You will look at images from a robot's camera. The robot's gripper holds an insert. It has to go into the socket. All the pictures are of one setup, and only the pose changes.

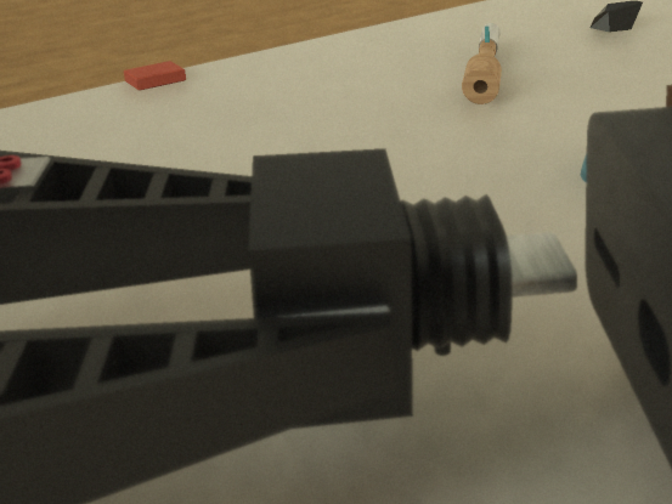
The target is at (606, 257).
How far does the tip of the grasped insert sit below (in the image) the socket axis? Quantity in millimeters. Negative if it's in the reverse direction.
0.0

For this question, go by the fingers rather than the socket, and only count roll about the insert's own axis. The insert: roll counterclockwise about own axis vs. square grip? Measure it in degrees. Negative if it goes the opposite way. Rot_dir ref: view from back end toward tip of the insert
0

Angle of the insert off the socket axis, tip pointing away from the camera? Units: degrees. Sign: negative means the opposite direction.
3

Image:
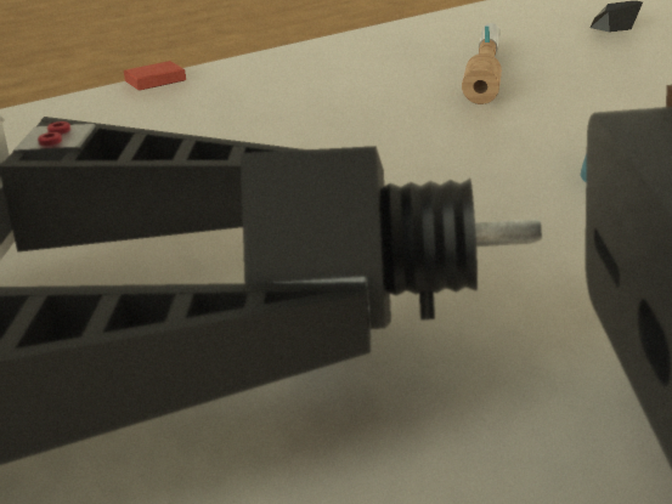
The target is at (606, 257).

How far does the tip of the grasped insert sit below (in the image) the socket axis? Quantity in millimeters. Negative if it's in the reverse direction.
-7.1

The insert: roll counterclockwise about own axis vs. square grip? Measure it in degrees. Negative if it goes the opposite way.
30

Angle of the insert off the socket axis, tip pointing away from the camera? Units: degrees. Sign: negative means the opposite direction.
-3

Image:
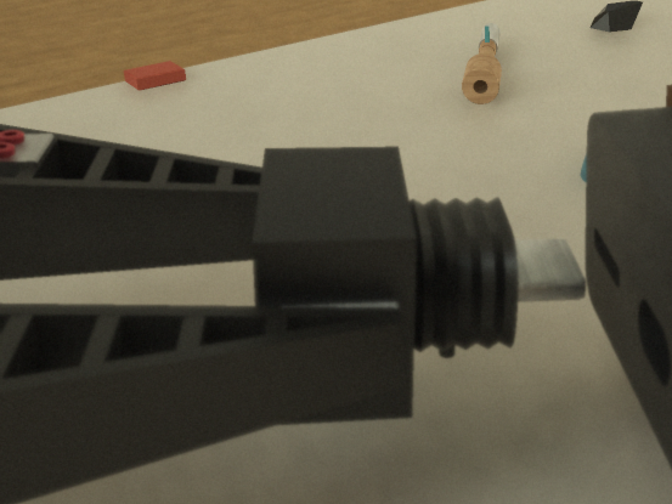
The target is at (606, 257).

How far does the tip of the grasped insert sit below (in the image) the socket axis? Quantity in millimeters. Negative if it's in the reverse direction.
1.6

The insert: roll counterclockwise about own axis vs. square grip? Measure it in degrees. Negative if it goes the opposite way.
0

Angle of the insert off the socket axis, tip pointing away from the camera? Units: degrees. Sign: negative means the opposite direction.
2

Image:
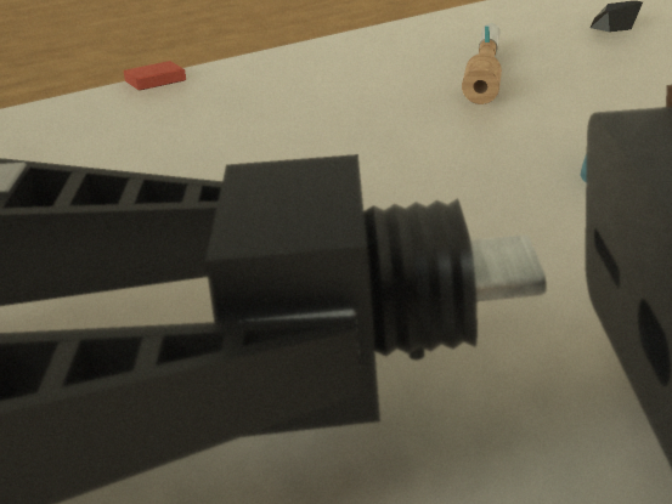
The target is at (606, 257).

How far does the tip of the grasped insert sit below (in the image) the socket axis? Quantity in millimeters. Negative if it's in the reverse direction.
0.0

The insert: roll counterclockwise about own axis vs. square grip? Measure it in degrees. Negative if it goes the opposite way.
0

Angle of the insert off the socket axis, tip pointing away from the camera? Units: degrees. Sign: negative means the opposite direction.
0

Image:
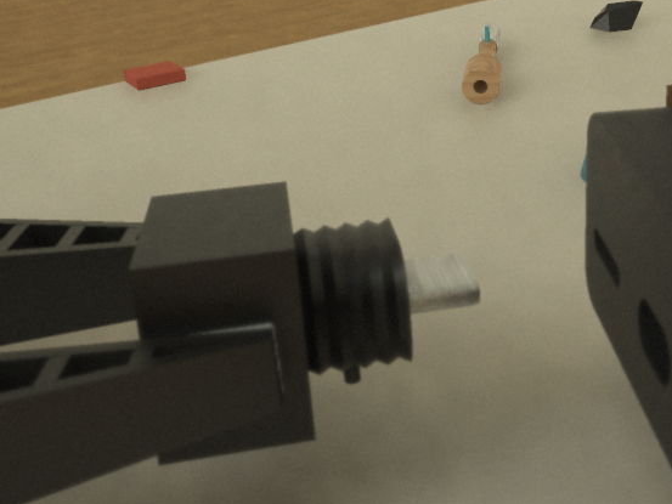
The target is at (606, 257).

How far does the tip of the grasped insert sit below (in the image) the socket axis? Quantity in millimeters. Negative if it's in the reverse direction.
1.6

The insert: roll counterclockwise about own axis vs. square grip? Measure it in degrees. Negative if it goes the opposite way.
0

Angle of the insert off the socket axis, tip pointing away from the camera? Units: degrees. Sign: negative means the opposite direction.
4
